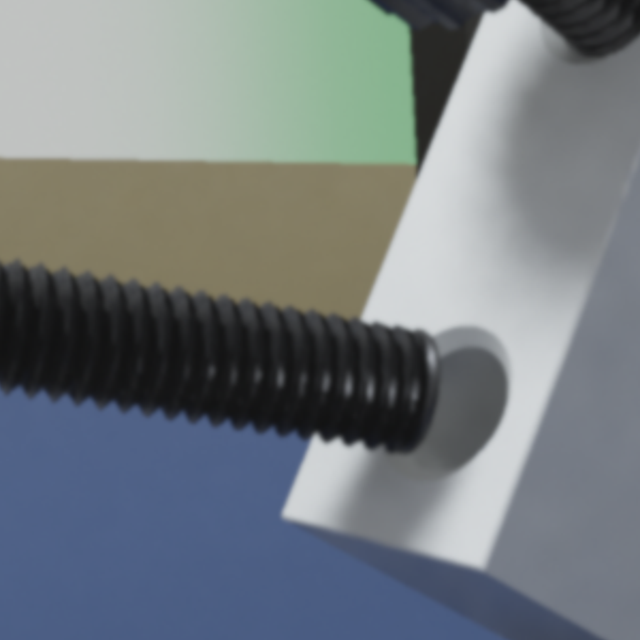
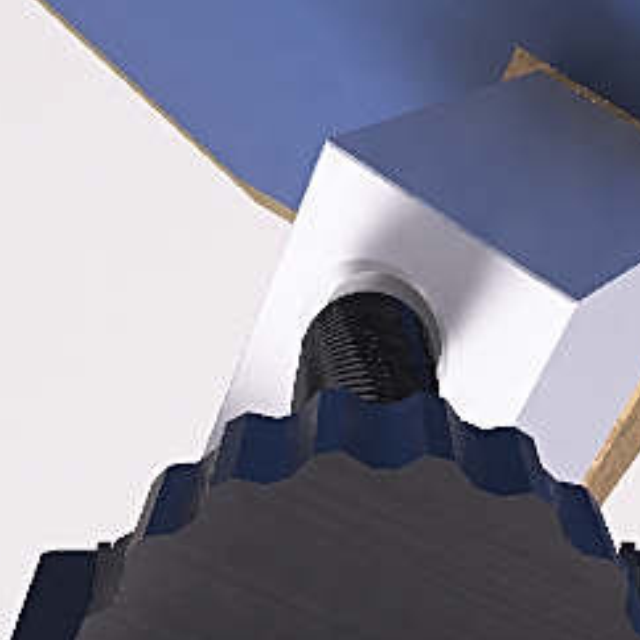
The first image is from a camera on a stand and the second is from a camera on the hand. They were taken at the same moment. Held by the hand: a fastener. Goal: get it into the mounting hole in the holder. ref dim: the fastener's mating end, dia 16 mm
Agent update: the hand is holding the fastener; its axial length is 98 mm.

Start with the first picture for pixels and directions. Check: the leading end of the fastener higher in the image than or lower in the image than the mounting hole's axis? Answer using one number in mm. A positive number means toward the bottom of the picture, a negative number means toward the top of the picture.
0.8

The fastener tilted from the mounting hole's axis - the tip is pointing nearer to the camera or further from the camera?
Nearer

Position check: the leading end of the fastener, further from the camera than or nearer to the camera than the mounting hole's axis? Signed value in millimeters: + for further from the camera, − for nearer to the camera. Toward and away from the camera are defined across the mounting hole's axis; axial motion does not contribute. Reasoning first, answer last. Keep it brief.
The first picture: tip at (417, 392), mounting hole at (444, 402)
The second picture: tip at (366, 353), mounting hole at (372, 343)
Let g be the gap along the axis, d the offset away from the first picture's camera, and s the offset downward in the first picture
s ≈ 0.8 mm
In the first picture it looks 3.4 mm out along the axis: 0.72 g + 0.69 d = 3.4
In the second picture it looks 0.8 mm across the axis (down is positive): 0.95 d - 0.3 s = 0.8
Solving: g = 3.7 mm, d = 1.1 mm
So: 1.1
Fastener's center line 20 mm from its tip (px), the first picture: (261, 367)
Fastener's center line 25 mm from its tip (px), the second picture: (366, 413)
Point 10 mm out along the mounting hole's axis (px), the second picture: (330, 366)
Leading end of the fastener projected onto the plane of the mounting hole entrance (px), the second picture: (382, 345)
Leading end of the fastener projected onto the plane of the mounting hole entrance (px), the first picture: (436, 404)

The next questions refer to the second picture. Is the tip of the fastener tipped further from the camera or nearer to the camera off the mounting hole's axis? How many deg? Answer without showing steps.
27 degrees further

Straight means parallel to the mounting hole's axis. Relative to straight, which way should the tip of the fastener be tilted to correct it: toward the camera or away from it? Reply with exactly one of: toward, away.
toward

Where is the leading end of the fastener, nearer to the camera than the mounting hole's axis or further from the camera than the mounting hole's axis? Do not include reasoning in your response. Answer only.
Nearer

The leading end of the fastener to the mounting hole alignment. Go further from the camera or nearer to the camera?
Further
